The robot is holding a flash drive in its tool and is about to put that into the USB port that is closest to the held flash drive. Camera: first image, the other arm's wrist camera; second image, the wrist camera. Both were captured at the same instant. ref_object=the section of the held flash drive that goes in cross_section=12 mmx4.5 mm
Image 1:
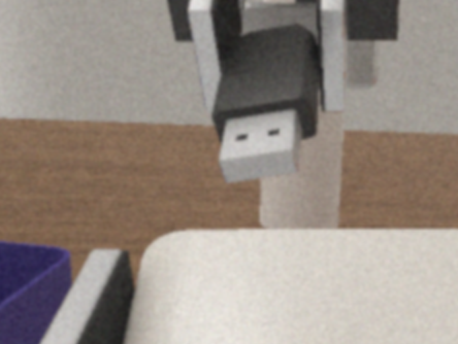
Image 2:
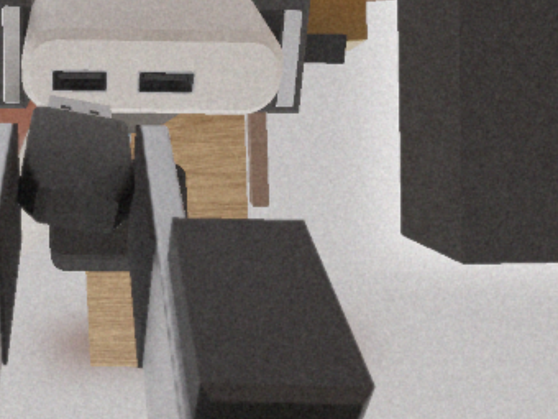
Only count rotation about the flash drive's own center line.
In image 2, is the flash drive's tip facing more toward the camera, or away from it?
away
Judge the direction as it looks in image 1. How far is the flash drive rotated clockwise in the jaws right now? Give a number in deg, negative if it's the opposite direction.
-10
